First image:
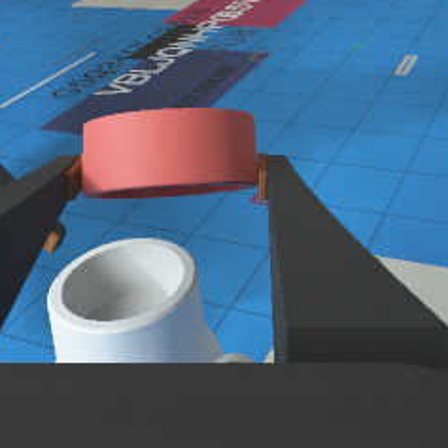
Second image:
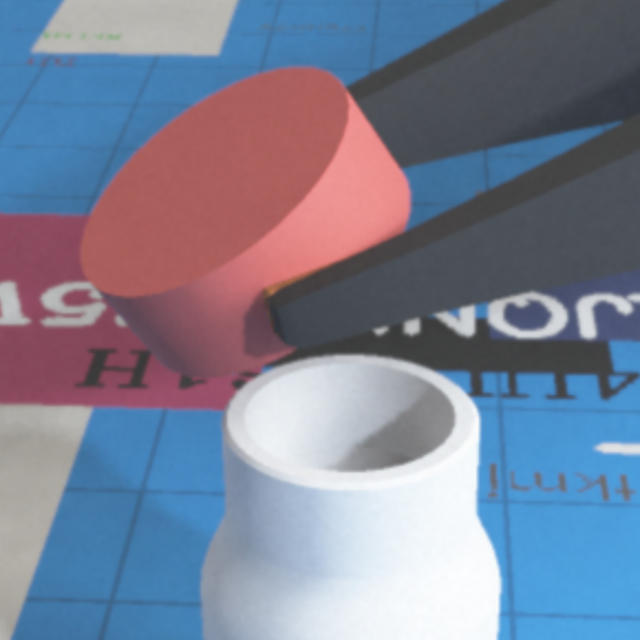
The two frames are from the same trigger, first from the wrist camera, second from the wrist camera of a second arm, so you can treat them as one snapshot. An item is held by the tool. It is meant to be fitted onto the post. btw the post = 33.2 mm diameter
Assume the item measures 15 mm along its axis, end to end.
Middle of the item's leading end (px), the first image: (171, 191)
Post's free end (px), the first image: (123, 279)
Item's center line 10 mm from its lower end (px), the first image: (170, 145)
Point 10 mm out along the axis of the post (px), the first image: (117, 238)
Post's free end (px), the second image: (350, 414)
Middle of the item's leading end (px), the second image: (276, 262)
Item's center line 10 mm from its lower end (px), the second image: (234, 207)
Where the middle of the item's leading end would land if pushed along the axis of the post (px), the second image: (279, 378)
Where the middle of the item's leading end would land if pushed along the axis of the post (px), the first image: (180, 260)

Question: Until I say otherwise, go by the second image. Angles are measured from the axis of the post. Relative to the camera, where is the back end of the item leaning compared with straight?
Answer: Toward the camera

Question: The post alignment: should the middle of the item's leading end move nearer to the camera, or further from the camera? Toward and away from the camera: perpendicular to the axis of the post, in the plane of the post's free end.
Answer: Nearer

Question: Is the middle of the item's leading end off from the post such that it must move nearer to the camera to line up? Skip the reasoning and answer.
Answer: Yes

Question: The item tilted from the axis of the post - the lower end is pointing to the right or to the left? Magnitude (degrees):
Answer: Right, 30 degrees

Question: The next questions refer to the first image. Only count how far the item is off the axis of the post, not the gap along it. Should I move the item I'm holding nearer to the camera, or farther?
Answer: I should move it nearer.

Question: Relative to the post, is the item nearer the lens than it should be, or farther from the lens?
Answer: Farther
